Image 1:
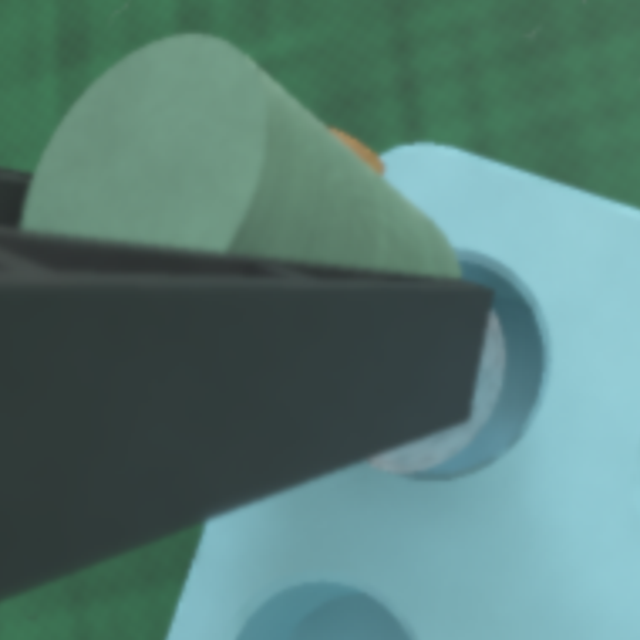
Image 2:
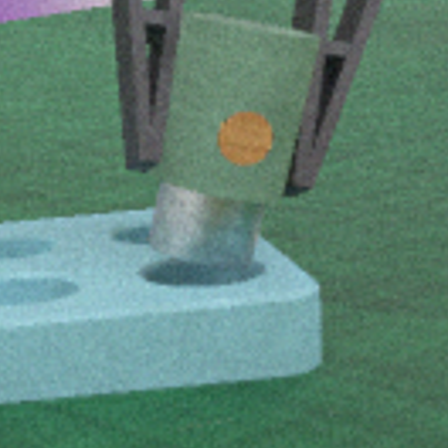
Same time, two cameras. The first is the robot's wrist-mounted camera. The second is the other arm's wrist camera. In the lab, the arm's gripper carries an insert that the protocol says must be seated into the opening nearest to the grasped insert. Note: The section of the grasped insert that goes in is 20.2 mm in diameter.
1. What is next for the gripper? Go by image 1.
Tilt the insert's back end 13.9 degrees to the right and 5.7 degrees toward the bottom of the picture, pivoting on its tip. Move the insert 0.7 mm to the right and 2.1 mm toward the top of the picture. Then push it straight in.
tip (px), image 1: (421, 376)
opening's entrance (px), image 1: (437, 362)
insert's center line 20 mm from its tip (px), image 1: (310, 302)
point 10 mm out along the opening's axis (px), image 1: (407, 337)
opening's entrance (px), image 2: (201, 270)
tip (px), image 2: (198, 254)
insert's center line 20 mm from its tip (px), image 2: (221, 154)
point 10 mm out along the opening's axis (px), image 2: (199, 219)
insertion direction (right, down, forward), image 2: [0.09, 0.97, 0.24]
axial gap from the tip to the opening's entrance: 2.6 mm
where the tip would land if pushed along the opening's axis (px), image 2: (199, 267)
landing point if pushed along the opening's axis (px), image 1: (429, 382)
